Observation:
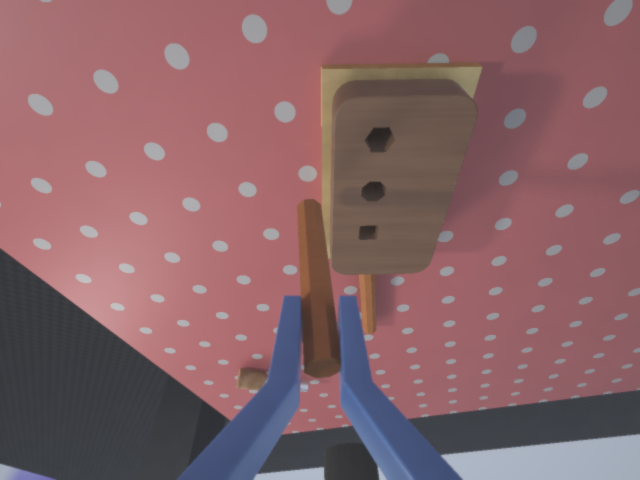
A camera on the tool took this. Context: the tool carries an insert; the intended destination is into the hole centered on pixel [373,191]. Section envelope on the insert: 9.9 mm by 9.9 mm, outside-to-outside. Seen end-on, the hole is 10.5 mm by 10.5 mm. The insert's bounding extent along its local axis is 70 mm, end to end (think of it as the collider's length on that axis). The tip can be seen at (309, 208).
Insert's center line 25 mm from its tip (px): (312, 249)
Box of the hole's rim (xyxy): [361, 181, 386, 201]
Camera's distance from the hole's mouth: 14.9 cm
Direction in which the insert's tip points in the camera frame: [-0.08, -0.66, 0.74]
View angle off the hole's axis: 36 deg
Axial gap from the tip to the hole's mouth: 9 mm
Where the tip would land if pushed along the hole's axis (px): (309, 195)

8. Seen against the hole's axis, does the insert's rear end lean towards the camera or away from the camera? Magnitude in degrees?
1 deg towards

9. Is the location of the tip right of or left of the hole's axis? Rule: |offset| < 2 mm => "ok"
Left
